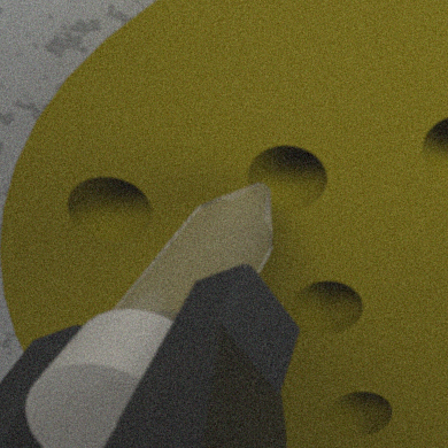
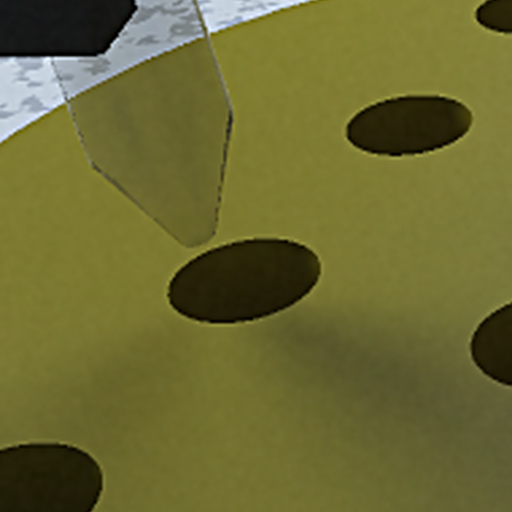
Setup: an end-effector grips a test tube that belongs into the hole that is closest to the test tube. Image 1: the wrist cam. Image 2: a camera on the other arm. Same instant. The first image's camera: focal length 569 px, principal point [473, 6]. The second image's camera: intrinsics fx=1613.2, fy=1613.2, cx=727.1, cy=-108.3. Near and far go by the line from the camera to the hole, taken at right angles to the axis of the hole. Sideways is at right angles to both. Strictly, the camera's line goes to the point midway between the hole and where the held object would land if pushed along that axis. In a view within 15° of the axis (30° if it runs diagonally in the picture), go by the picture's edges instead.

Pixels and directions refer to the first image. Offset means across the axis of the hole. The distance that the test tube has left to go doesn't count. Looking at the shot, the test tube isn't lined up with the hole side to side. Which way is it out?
Left
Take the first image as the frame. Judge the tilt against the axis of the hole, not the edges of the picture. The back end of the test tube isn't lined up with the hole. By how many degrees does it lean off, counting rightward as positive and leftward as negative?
-9°
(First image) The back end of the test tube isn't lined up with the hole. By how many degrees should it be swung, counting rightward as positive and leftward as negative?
+9°
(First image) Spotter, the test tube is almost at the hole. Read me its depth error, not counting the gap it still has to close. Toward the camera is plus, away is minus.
+1 mm
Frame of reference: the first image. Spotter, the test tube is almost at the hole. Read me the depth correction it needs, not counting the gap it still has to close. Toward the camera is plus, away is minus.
-1 mm
